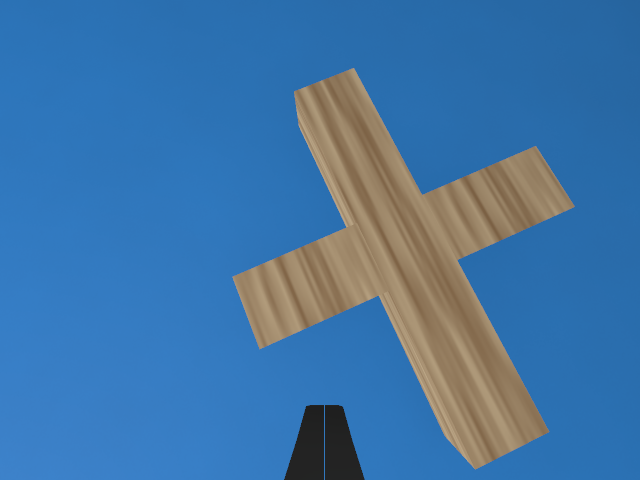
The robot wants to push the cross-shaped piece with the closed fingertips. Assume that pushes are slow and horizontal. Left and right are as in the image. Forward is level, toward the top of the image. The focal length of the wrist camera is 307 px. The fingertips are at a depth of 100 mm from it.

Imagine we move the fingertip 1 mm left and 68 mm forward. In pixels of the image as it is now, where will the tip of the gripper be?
(321, 212)

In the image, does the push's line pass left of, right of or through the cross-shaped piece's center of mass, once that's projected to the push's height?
Left of it

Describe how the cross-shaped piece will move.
It slides, and turns clockwise by about 30° (seen from above).

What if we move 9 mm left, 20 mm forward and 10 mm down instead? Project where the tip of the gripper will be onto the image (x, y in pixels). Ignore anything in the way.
(299, 342)

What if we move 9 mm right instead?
(353, 412)
